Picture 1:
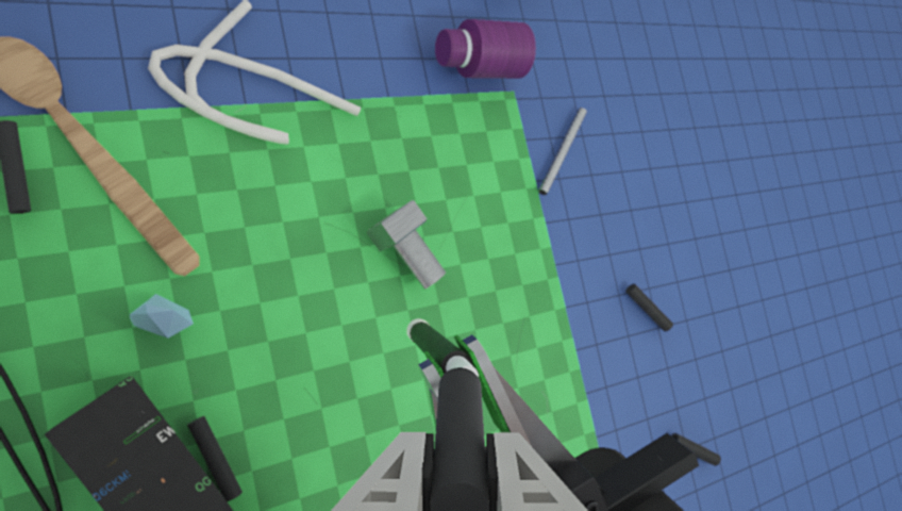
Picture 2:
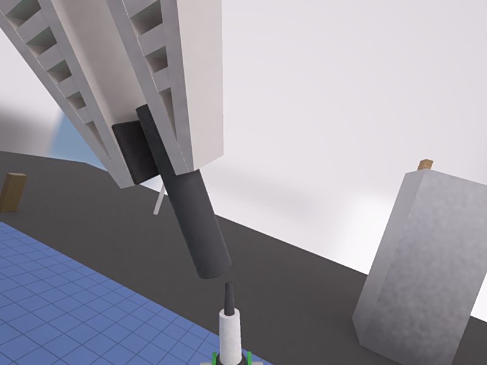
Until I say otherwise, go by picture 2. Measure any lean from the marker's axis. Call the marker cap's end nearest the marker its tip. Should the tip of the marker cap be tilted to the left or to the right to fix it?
The tip should be tilted to the left.

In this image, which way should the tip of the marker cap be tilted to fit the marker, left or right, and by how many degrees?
Left, 16 degrees

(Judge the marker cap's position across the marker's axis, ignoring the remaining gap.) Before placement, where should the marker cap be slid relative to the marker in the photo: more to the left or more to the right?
It should be slid more to the right.

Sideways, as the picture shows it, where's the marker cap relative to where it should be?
Too far left

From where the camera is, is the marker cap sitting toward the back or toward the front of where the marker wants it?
back

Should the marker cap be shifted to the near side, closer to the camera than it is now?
Yes

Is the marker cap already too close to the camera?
No

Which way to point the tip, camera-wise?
Toward the camera.
